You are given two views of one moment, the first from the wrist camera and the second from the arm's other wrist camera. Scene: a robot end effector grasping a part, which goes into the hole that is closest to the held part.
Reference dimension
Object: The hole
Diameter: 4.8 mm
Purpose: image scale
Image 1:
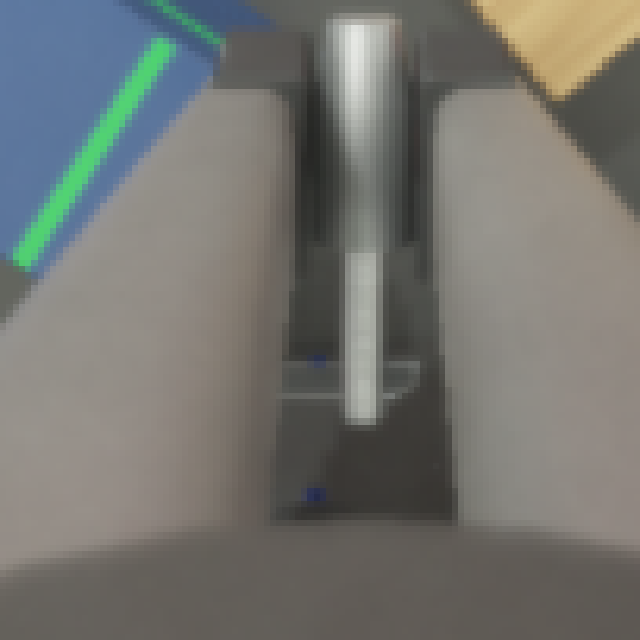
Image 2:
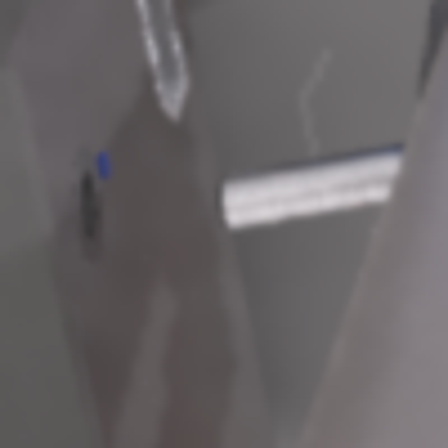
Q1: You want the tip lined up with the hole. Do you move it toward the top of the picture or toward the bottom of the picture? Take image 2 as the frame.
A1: Up
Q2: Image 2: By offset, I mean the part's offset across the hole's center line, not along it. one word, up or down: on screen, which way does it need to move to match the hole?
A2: up
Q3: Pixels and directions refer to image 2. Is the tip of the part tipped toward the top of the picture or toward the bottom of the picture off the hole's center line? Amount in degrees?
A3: 2.1° down
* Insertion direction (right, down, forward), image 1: [0.00, 0.97, 0.26]
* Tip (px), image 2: [219, 203]
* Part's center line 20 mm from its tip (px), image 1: [363, 217]
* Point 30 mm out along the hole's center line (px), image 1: [311, 222]
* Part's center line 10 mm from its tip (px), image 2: [352, 179]
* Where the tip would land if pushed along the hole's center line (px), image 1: [363, 494]
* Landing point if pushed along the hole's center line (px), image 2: [113, 218]
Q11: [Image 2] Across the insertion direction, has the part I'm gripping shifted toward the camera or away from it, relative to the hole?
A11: It has shifted away from the camera.
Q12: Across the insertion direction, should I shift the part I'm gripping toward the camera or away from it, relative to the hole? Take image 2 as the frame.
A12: I should shift it toward the camera.
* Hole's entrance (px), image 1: [314, 521]
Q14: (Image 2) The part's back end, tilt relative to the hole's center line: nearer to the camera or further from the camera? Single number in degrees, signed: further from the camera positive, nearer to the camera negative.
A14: +3.9
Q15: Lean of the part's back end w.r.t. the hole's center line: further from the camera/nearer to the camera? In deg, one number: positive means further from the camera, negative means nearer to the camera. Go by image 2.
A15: +3.9
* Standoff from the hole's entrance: 8.0 mm
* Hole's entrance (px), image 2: [88, 204]
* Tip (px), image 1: [363, 420]
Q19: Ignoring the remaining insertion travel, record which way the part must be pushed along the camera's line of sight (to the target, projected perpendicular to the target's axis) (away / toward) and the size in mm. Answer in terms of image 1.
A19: Toward, 5.5 mm
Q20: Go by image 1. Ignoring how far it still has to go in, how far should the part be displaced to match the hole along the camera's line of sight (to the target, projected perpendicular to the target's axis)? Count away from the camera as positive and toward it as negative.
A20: -5.5 mm
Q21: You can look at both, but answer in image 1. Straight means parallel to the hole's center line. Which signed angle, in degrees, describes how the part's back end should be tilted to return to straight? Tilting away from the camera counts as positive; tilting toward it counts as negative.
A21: -4.4°
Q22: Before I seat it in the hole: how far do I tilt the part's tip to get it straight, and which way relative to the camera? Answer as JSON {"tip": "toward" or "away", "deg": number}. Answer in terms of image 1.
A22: {"tip": "away", "deg": 4.4}
